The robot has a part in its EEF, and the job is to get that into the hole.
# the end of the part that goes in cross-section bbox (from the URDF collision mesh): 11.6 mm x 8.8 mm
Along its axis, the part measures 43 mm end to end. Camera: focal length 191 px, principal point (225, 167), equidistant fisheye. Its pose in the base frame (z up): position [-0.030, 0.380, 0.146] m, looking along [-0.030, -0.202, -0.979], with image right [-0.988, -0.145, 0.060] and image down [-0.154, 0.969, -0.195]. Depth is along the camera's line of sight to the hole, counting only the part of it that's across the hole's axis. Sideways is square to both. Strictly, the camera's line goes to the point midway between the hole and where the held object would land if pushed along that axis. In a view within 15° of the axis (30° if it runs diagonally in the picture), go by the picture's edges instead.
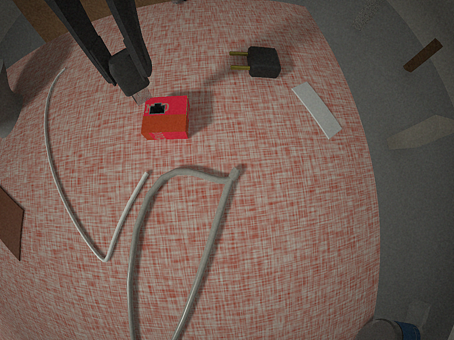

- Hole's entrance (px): (157, 109)
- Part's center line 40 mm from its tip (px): (121, 59)
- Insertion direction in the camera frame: [-0.06, 0.20, 0.98]
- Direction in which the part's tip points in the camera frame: [-0.01, 0.26, 0.96]
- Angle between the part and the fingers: 0°
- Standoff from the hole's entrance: 18.1 mm
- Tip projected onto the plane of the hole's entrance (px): (151, 110)

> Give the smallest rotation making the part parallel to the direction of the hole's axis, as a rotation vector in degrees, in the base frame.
[-4, -3, 0]

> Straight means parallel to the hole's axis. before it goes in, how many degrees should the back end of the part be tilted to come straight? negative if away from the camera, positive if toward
+5°

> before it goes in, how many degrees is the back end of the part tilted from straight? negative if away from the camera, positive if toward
-5°

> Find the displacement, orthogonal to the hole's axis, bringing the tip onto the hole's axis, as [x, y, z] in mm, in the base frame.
[-4.8, -1.4, 0.0]

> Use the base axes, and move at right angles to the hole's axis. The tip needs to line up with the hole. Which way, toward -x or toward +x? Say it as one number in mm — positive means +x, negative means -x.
-4.8

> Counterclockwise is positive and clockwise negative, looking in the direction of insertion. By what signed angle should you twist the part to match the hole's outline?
-31°

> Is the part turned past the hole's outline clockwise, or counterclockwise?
counterclockwise
